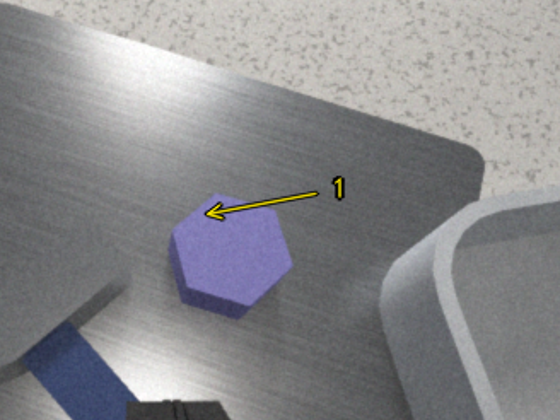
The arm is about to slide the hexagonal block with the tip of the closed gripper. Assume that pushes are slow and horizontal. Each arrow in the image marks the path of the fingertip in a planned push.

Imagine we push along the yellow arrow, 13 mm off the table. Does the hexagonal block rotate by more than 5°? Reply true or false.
true
